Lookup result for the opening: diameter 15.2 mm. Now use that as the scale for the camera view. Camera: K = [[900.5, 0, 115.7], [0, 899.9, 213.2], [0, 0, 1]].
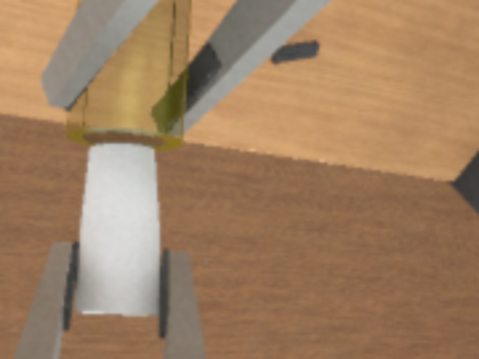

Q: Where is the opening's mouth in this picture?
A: (124, 140)
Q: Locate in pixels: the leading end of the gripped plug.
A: (122, 150)
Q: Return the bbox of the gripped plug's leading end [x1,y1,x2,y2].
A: [90, 143, 154, 155]
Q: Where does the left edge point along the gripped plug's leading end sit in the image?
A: (90, 149)
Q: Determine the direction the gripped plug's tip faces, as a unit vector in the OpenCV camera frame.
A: [0.03, -0.99, 0.12]
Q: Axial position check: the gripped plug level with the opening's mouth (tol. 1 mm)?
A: yes
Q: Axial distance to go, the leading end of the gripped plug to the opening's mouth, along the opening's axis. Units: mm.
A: 0.4 mm
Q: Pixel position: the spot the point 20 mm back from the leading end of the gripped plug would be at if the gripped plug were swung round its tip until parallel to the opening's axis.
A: (114, 256)
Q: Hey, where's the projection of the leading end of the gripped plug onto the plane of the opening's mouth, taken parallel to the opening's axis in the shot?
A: (122, 147)
